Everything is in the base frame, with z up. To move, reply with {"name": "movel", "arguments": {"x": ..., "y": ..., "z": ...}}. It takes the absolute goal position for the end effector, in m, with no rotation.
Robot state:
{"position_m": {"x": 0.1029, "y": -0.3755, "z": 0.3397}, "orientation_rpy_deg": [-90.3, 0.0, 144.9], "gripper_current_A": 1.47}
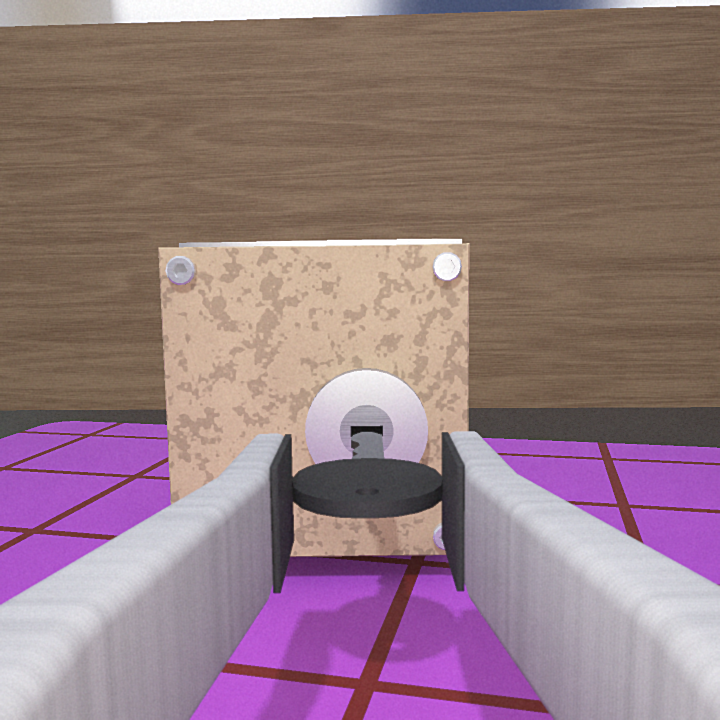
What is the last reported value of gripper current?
1.47 A
